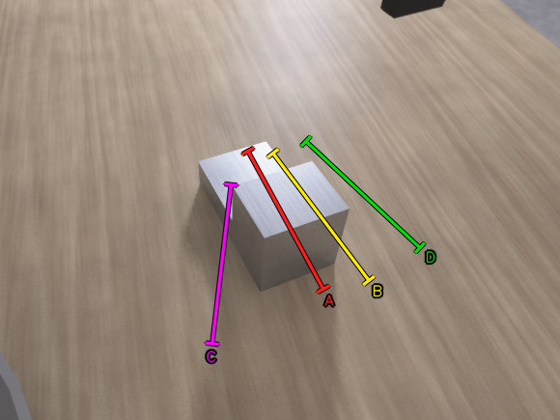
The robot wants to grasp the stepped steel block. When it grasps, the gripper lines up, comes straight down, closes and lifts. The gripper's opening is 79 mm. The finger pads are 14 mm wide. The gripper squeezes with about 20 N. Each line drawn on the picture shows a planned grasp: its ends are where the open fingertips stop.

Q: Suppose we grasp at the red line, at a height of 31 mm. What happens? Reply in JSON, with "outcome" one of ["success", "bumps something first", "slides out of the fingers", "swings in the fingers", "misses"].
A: {"outcome": "success"}
